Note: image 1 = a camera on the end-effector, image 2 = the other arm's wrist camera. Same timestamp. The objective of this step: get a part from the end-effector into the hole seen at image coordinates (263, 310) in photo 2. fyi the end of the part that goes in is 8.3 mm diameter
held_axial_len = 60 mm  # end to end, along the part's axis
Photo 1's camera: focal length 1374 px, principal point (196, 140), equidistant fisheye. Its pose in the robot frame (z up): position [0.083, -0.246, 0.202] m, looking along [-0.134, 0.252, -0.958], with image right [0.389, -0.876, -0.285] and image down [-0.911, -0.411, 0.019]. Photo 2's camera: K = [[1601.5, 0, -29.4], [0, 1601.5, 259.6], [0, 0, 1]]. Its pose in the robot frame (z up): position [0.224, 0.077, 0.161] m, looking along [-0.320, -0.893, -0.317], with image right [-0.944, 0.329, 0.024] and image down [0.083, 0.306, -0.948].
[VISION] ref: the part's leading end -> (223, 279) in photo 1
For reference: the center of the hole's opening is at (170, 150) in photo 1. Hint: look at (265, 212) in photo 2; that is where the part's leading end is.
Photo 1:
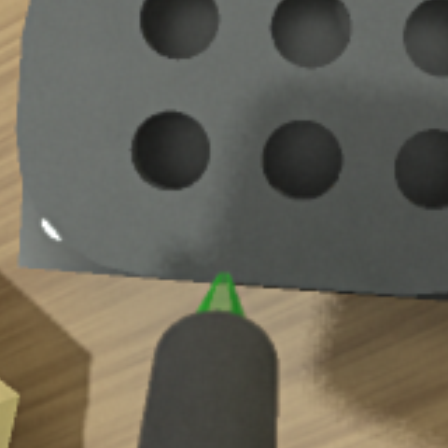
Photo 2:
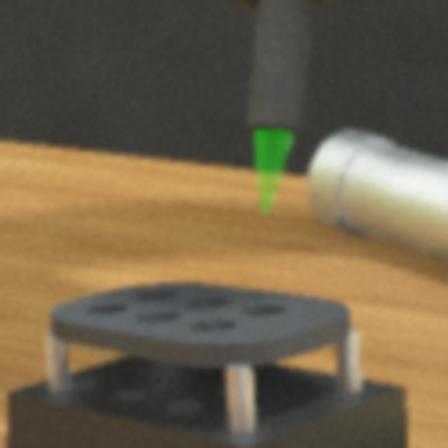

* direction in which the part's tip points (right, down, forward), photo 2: [-0.11, 0.99, -0.07]
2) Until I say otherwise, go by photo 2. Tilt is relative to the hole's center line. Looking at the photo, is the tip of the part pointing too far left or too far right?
It's pointing too far left.
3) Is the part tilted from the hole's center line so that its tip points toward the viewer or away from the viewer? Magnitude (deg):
16 degrees toward
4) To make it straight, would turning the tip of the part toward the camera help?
No
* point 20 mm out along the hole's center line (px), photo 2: (258, 217)
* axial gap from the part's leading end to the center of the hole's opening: 18.4 mm
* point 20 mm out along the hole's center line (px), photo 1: (146, 158)
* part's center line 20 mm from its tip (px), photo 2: (274, 122)
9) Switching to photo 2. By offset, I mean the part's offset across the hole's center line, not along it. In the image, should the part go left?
Yes
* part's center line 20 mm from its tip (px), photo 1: (215, 372)
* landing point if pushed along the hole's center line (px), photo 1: (237, 259)
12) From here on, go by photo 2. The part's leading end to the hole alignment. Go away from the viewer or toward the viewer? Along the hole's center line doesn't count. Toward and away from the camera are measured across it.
toward
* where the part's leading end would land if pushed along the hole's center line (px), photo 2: (270, 294)
